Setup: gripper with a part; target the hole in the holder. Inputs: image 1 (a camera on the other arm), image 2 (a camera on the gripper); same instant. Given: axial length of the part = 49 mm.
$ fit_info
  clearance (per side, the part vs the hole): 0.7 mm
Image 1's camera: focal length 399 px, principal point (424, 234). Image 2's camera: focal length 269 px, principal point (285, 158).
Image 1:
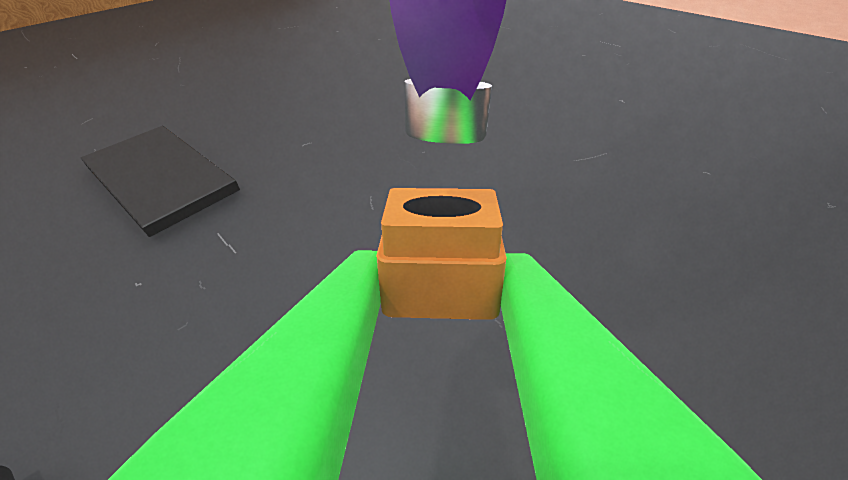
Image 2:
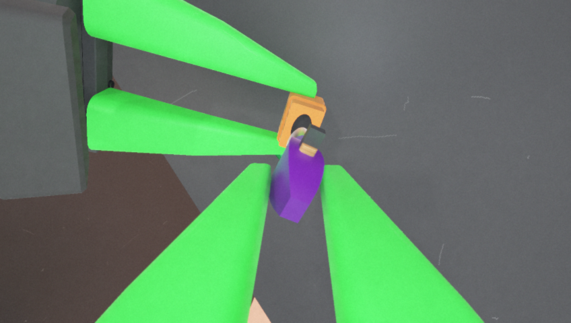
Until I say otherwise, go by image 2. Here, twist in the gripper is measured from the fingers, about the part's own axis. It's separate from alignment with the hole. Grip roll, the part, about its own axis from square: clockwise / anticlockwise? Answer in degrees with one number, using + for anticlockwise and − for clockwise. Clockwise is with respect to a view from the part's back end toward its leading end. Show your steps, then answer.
Across its leading end, its midline runs from (289, 138) to (304, 144)
Square in the fingers, that would run from (288, 141) to (305, 141)
So it's rolled about 24° clockwise
Answer: -24
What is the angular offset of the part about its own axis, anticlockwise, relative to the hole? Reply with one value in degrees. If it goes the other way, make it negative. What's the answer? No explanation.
-7
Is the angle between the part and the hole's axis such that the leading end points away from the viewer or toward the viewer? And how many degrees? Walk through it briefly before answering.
If it were straight, the part would be seen about 23° from end-on
It's seen about 25° from end-on
Its back end leans 25 - 23 = 2° away from the viewer, so its leading end points toward the viewer
Answer: 2° toward
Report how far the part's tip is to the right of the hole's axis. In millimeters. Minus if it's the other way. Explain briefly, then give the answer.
Leading end at (297, 141), hole at (300, 129)
Gap along the axis ≈ 16.2 mm
Pushed straight in, it lands at (297, 129)
Its miss has a component of 3.7 px to the left
Scale that way ≈ 1.95 px/mm
Offset = 3.7 / 1.95 = 1.9 mm
Answer: -1.9
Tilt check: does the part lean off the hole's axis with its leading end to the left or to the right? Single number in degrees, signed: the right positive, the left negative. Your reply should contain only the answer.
1
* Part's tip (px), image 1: (444, 136)
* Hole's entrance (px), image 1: (441, 205)
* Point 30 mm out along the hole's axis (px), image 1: (444, 56)
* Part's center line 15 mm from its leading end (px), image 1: (449, 50)
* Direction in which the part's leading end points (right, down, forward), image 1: [-0.02, 0.84, 0.54]
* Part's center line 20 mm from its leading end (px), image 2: (296, 162)
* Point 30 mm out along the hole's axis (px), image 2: (301, 155)
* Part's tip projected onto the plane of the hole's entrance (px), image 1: (443, 210)
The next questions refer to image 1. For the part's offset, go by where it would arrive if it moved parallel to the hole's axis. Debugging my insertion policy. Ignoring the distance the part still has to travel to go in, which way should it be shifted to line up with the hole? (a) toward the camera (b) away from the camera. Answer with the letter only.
b
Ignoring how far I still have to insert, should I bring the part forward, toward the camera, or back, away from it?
I should bring it back.
